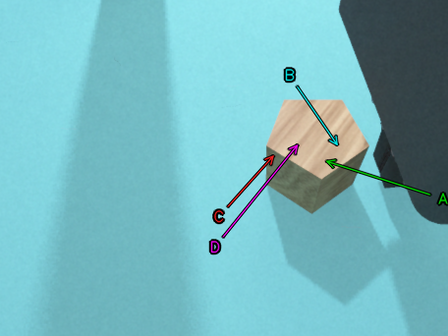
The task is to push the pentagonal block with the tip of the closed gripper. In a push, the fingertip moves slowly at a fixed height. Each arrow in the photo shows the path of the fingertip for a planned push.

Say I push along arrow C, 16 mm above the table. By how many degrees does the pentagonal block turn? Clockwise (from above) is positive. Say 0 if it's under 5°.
36
